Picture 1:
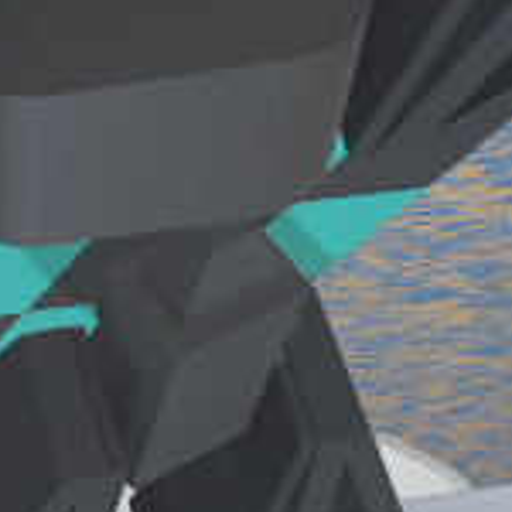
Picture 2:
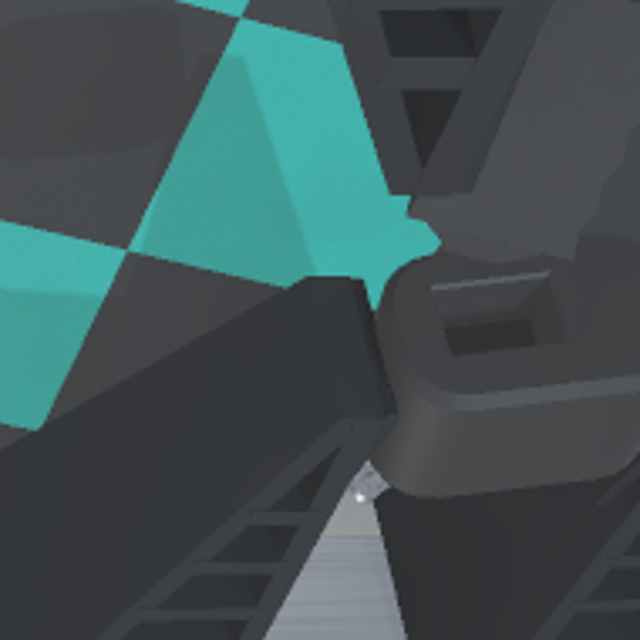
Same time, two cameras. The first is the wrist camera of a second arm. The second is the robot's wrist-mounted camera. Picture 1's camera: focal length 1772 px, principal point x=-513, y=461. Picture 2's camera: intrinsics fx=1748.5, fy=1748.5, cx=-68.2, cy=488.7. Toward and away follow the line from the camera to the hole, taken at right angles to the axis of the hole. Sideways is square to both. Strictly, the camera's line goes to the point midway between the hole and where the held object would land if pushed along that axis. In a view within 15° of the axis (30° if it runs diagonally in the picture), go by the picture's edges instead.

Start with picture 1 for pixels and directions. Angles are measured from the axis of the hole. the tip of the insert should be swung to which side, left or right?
left
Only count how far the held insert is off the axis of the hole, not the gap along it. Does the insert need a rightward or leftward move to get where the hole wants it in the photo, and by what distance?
Leftward, 4.2 mm
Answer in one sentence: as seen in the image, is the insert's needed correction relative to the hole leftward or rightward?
Its needed correction is leftward.
